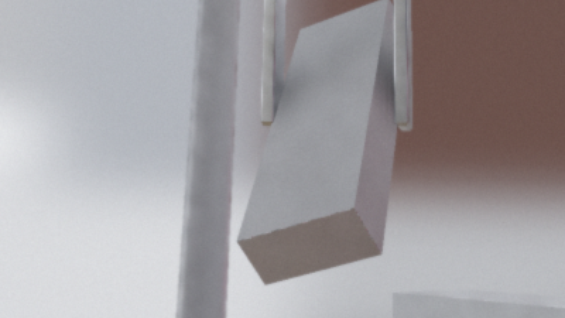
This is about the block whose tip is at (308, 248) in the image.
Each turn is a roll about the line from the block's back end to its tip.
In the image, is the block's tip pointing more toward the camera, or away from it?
Toward
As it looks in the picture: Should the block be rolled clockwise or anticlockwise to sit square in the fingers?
Clockwise
